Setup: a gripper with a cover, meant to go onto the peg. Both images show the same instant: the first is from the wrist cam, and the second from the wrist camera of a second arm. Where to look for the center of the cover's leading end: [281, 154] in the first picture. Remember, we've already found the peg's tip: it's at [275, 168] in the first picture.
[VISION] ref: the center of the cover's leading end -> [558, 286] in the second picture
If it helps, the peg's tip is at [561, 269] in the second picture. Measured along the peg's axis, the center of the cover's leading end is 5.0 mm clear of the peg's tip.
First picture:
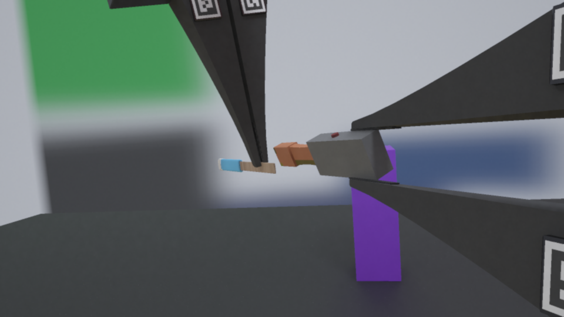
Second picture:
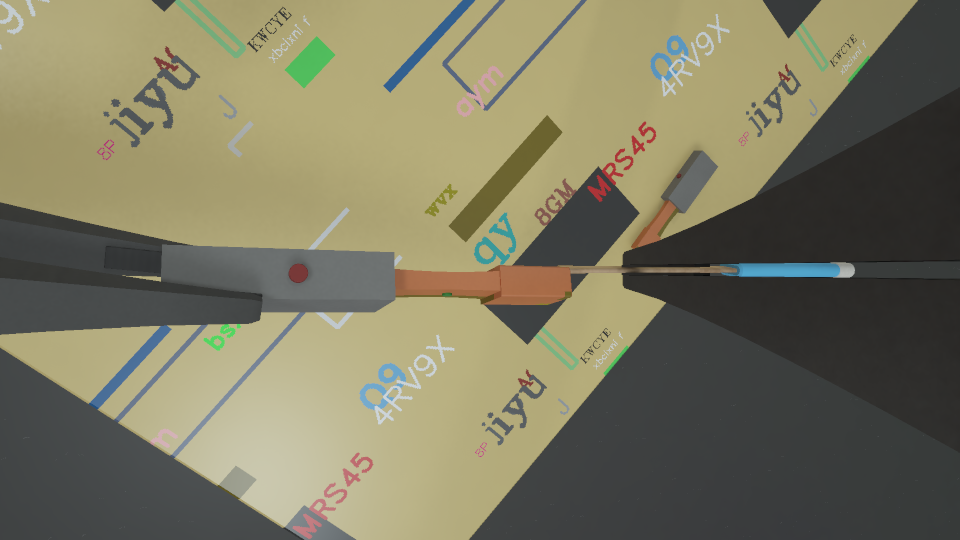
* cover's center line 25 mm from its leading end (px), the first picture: [302, 154]
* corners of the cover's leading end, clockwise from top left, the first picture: [272, 147], [282, 142], [290, 161], [281, 166]
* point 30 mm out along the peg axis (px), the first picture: [300, 170]
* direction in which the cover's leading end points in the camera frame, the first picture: [-0.46, -0.01, 0.89]
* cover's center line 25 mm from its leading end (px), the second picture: [461, 285]
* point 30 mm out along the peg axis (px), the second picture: [449, 269]
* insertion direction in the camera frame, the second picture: [0.93, 0.00, 0.36]
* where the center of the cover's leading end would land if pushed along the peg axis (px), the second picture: [576, 286]
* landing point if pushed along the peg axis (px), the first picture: [277, 154]
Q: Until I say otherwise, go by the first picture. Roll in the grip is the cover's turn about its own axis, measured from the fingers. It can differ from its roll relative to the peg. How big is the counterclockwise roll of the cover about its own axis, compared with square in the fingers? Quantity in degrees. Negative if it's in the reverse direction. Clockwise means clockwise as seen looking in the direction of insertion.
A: 28
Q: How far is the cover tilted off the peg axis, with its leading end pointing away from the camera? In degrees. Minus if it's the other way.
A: 1
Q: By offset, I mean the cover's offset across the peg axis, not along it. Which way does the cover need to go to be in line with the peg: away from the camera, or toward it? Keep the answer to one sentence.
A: It needs to go toward the camera.
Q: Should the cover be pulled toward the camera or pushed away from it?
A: pulled
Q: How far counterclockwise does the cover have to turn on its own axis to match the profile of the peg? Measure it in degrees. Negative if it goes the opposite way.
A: -19
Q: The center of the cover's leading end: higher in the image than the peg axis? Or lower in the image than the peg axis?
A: higher
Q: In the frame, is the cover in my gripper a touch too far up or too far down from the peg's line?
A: up
